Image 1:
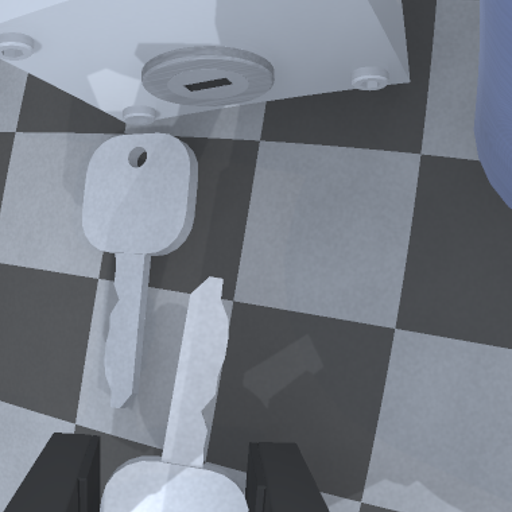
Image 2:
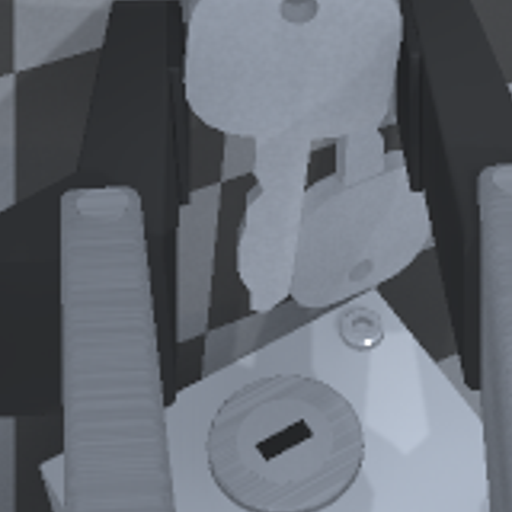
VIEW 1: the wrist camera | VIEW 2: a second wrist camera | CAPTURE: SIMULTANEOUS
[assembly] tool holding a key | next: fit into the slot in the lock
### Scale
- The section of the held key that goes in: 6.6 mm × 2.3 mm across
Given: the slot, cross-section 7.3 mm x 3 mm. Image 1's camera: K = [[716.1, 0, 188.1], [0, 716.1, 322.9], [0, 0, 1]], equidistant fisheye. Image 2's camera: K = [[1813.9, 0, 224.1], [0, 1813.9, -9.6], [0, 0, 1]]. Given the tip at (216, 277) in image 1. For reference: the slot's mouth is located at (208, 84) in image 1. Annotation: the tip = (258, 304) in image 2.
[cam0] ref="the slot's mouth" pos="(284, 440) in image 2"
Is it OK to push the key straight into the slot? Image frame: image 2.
No. Tilt the key's tail end 10 deg left and 6 deg to the near side, pivoting on its tip. Twist it 28 deg counterclockwise, as seen from its tail end. Shift the key 0.9 mm right. Then slide it straight in.

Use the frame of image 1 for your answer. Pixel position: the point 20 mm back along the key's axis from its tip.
(192, 412)

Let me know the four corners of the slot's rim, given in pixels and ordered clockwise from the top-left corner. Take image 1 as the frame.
(182, 85), (225, 77), (233, 84), (191, 91)

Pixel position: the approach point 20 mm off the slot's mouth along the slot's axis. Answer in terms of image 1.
(209, 210)

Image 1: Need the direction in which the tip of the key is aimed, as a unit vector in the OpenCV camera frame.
[0.17, -0.98, -0.05]

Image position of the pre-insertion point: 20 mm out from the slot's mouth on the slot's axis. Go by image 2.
(272, 350)

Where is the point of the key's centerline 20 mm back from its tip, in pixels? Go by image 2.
(274, 180)

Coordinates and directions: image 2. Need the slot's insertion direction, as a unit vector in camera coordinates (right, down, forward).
[0.10, 0.72, 0.69]

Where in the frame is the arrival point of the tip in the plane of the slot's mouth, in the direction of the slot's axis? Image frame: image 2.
(277, 444)

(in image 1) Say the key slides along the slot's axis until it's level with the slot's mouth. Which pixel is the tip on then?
(214, 83)

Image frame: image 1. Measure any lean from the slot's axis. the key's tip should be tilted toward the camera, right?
no

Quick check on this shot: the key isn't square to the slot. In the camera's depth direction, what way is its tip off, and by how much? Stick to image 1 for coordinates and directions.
Toward the camera, 6°
